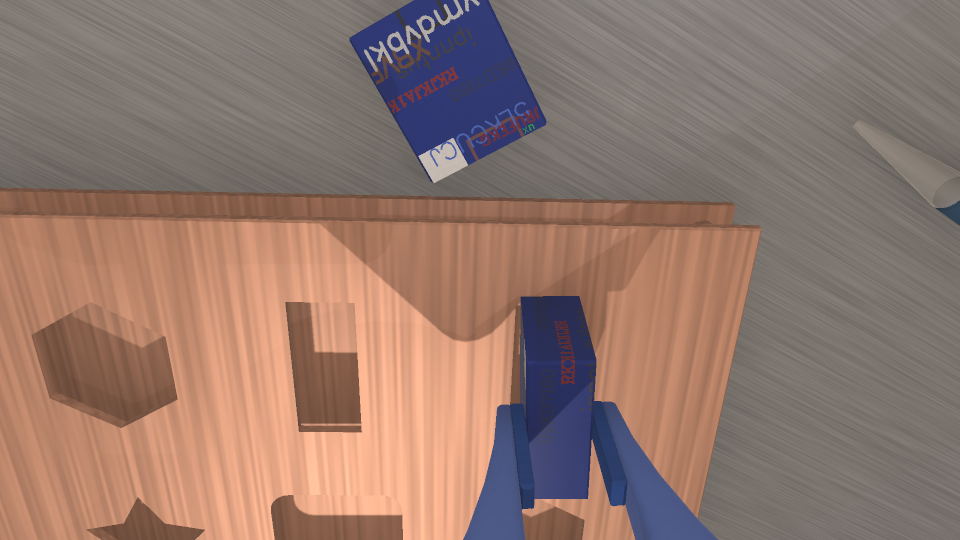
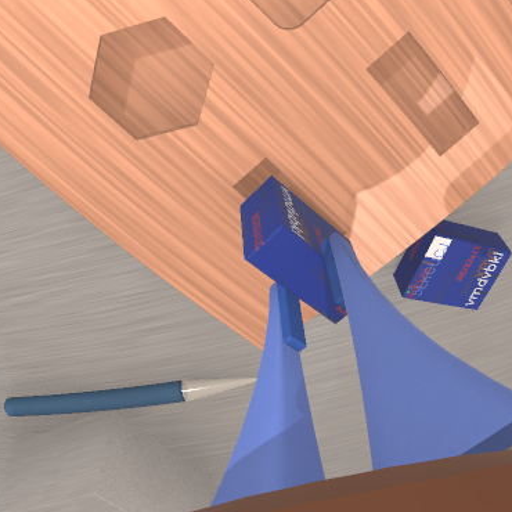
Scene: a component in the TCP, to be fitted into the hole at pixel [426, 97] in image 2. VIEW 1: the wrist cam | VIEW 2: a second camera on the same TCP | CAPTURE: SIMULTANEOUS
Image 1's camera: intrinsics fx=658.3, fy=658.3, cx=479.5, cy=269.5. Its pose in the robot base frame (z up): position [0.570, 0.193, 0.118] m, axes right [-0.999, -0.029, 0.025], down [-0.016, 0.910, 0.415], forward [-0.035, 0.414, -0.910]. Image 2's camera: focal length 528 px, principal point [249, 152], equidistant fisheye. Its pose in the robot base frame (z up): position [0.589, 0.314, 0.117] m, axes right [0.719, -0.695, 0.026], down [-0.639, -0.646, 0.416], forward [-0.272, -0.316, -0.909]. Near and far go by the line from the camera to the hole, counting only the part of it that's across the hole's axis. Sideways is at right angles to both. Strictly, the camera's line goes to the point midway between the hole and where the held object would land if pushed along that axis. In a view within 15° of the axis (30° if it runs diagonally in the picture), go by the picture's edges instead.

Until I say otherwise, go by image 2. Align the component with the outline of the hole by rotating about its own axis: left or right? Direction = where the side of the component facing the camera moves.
Right

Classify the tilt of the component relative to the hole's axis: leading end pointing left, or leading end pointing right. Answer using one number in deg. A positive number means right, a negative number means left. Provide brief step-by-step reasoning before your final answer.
Leading end at [296, 223]
20 mm back along its center line: [310, 274]
If it were straight, that would be at [306, 276]
The difference has a component of 4.0 px right
At about 4.96 px/mm, that's 4.0 / 4.96 = 0.8 mm
Its rear end leans asin(0.8 / 20) = 2° that way, so its leading end points left
Final answer: -2

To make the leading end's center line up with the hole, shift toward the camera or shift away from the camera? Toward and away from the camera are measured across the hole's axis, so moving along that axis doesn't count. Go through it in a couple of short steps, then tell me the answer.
Image 2: leading end at [296, 223], hole at [426, 97]
Image 1: leading end at [547, 359], hole at [325, 370]
Let g be the gap along the axis, d the offset away from image 2's camera, and s the offset to the right in image 2
s ≈ -38.5 mm
In image 2 it looks -0.6 mm out along the axis: 0.46 g + 0.83 d + 0.32 s = -0.6
In image 1 it looks -13.4 mm out along the axis: 0.57 g - 0.82 d + 0.06 s = -13.4
Solving: g = 0.5 mm, d = 13.9 mm
Final answer: Toward

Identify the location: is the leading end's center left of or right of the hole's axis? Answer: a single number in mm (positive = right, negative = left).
-38.5
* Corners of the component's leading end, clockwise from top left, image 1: [520, 295], [579, 294], [573, 417], [519, 418]
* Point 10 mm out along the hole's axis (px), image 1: [314, 402]
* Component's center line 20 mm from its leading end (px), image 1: [557, 428]
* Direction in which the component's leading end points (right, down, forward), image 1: [0.02, -0.41, 0.91]
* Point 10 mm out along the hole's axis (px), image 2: [442, 113]
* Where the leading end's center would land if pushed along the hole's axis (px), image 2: [296, 222]
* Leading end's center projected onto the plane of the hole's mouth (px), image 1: [547, 358]
